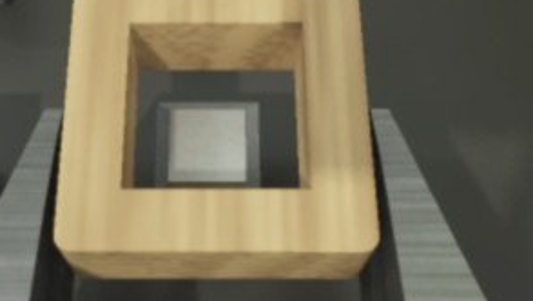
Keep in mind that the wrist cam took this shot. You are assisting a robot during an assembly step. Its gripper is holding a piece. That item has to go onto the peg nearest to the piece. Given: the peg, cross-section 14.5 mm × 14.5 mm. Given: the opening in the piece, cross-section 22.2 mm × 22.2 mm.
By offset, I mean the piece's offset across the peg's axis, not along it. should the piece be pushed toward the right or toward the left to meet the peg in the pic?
toward the left
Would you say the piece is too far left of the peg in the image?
No
